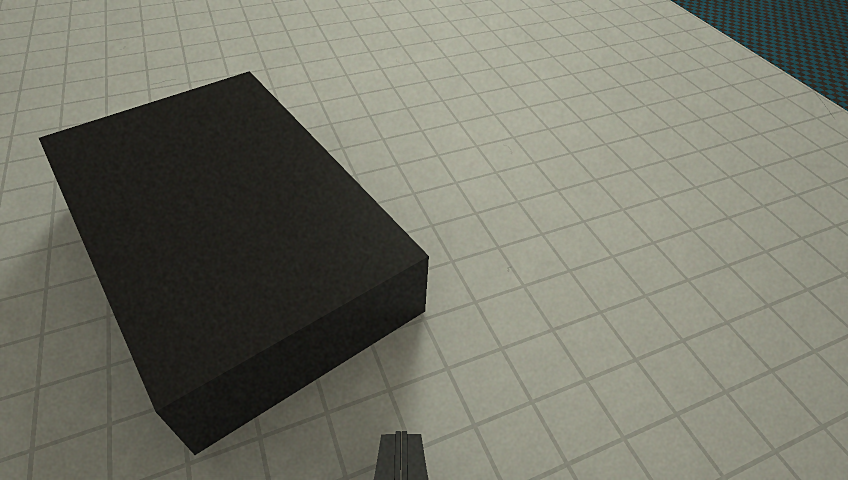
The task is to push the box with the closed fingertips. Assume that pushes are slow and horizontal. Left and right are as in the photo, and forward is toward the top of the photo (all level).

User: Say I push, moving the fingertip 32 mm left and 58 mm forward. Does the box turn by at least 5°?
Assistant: Yes
